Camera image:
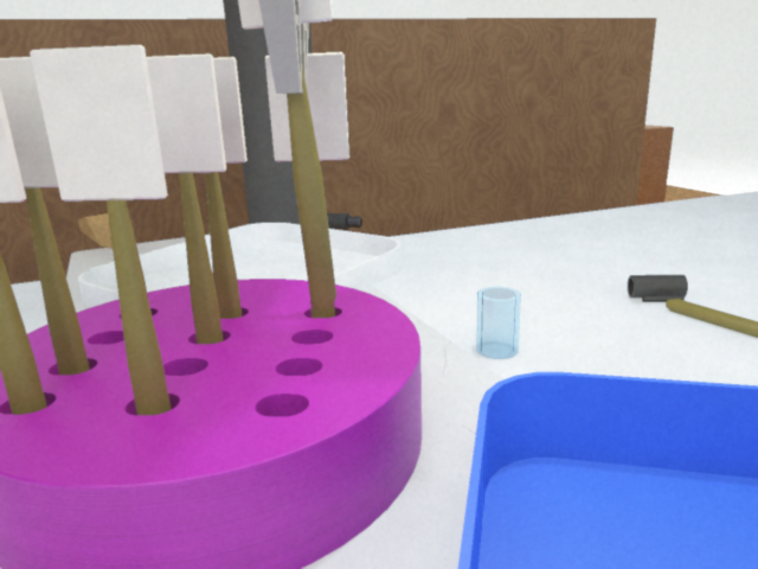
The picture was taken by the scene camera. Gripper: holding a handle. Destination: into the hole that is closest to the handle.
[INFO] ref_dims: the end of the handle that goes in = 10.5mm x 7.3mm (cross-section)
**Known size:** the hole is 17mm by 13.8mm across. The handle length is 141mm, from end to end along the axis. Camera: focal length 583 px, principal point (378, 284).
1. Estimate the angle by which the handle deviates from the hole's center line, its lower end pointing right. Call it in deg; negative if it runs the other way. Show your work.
Lower end at (324, 306)
50 mm back along its center line: (308, 178)
If it were straight, that would be at (315, 177)
The difference has a component of 7.6 px left
At about 2.78 px/mm, that's 7.6 / 2.78 = 2.7 mm
Its back end leans asin(2.7 / 50) = 3° that way, so its lower end points right
So: 3
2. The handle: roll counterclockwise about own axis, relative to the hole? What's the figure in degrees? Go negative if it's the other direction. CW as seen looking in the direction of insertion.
2
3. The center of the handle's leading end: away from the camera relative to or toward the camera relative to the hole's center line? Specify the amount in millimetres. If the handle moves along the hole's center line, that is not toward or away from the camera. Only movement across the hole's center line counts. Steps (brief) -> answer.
Lower end at (324, 306), hole at (312, 336)
Gap along the axis ≈ 13.0 mm
Pushed straight in, it lands at (327, 336)
Its miss has a component of 1.2 px toward the camera
Scale that way ≈ 1.01 px/mm
Offset = 1.2 / 1.01 = 1.2 mm
So: toward, 1.2 mm
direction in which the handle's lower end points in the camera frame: [0.09, 0.93, 0.34]
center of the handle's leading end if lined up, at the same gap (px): (309, 306)
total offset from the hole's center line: 5.9 mm
